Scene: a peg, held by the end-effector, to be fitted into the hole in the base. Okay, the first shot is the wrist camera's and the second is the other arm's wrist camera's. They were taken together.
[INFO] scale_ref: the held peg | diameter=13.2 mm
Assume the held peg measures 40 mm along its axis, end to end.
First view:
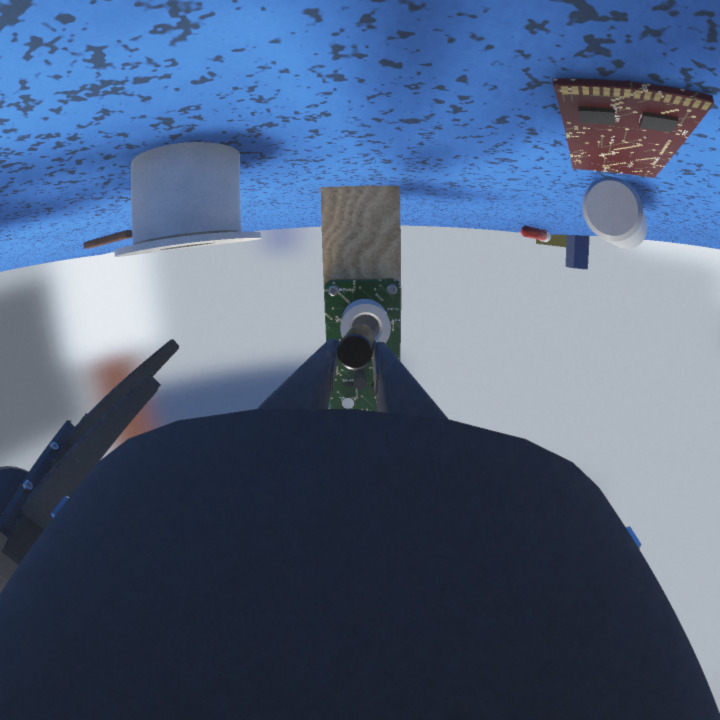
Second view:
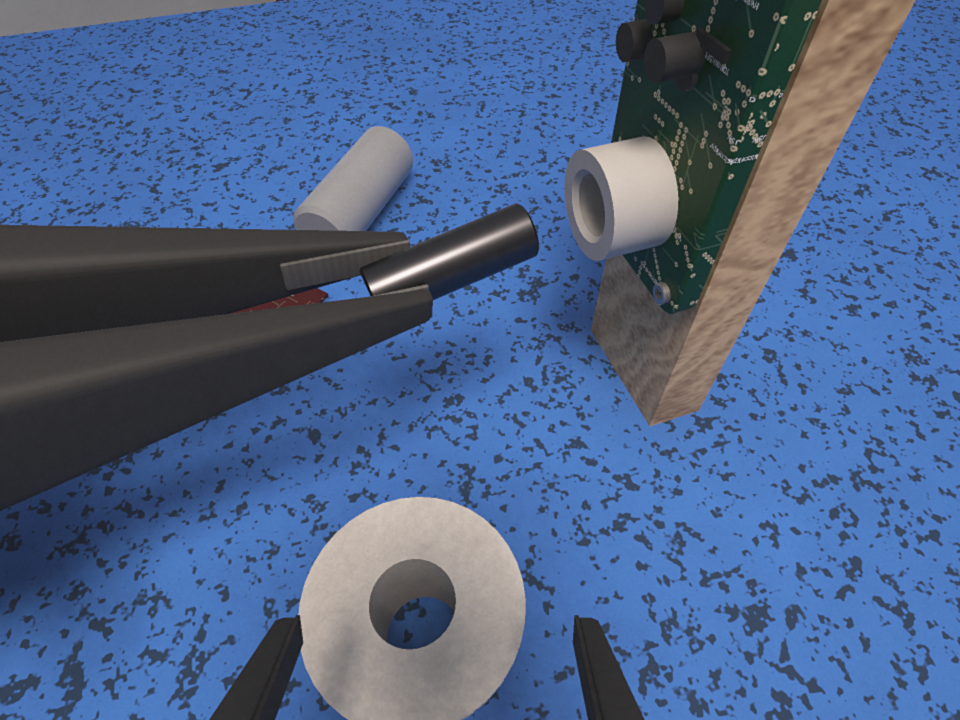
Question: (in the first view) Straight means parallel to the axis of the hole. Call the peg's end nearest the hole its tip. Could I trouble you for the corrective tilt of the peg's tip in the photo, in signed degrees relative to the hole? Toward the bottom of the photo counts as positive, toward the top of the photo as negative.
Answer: -7.9°

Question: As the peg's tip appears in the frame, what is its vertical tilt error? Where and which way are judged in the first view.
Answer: Tip tilted down

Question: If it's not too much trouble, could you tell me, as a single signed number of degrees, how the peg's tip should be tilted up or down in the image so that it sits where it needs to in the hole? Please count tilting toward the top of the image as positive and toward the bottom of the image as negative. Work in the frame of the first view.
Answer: +7.9°

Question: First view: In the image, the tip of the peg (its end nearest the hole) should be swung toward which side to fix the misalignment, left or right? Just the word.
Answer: left

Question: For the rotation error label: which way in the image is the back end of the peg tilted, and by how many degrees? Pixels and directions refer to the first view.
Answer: Left, 4.7°

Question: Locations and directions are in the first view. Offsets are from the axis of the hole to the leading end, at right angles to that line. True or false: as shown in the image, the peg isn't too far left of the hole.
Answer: False

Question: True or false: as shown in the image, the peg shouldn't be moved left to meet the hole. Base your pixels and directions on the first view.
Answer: True
